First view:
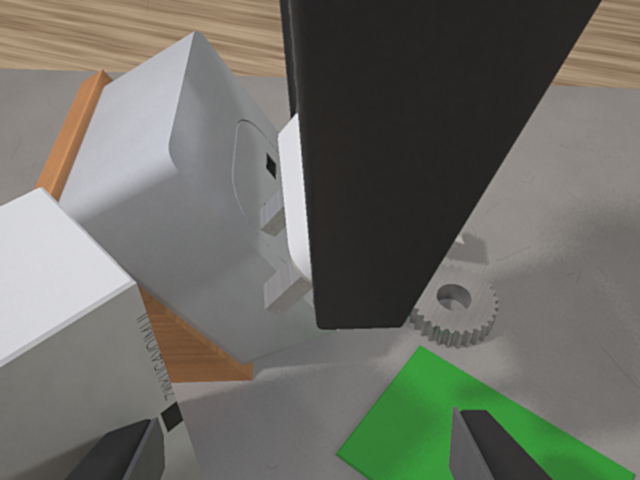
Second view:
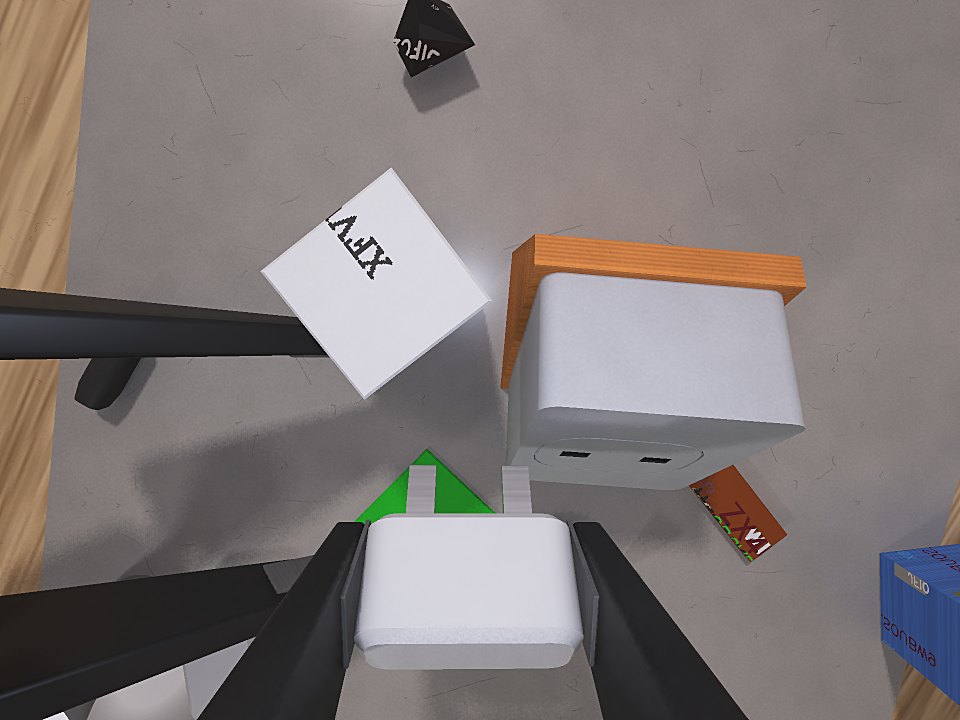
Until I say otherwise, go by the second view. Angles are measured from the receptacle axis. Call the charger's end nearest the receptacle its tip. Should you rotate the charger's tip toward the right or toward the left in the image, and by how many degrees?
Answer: Toward the right, 6°
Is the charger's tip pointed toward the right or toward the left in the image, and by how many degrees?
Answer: Toward the left, 6°
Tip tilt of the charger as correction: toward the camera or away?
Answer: As correction, the tip should be tilted 20° toward the camera.
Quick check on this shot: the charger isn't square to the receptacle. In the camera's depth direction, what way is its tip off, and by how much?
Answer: Away from the camera, 20°
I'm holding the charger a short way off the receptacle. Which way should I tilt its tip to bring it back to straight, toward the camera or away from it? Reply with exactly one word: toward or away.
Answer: toward
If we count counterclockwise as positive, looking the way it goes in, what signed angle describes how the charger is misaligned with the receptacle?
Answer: 2°
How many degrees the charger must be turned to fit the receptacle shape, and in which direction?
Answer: 2° clockwise
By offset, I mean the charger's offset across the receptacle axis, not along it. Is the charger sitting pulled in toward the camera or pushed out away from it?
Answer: Pulled in toward the camera, 19.1 mm.
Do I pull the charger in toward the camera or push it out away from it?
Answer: Push it out away from the camera, 19.1 mm.
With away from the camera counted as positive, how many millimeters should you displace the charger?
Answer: 19.1 mm
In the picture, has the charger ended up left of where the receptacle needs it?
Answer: Yes
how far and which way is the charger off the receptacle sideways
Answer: 37.1 mm left
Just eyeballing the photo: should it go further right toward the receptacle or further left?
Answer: It should go further right.
